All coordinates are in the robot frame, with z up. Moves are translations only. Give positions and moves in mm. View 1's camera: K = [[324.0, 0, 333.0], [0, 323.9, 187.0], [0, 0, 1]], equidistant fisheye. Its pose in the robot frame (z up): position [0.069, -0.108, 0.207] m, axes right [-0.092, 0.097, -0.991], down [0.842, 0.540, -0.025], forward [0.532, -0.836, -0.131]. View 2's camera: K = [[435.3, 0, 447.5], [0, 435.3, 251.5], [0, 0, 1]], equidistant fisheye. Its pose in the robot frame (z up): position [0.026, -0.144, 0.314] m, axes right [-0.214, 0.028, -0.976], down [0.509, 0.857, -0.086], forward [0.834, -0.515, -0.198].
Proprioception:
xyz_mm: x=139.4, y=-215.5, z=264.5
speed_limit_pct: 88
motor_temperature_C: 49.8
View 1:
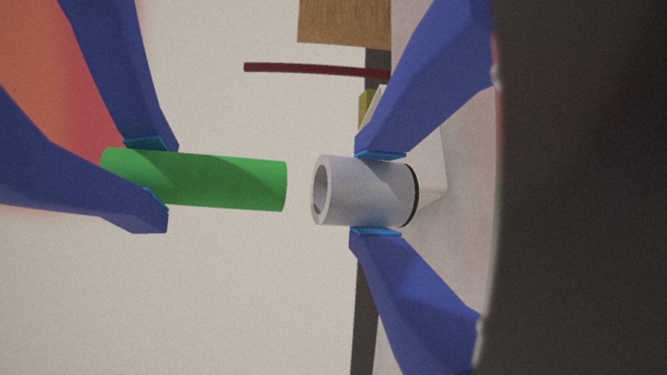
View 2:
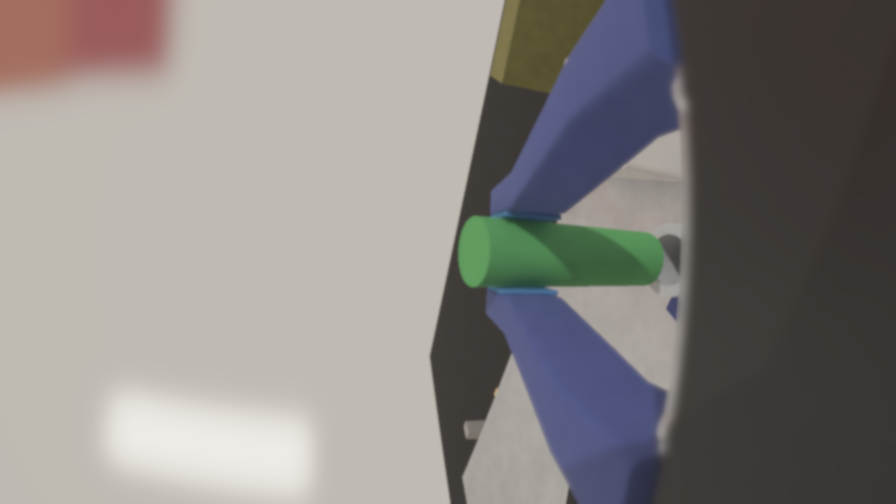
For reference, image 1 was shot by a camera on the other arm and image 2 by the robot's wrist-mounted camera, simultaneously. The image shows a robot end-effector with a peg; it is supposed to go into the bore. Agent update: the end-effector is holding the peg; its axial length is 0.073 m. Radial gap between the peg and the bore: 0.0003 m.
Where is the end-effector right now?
x=139.4, y=-215.5, z=264.5

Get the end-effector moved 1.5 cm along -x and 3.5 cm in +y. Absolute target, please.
x=124.4, y=-180.5, z=264.5
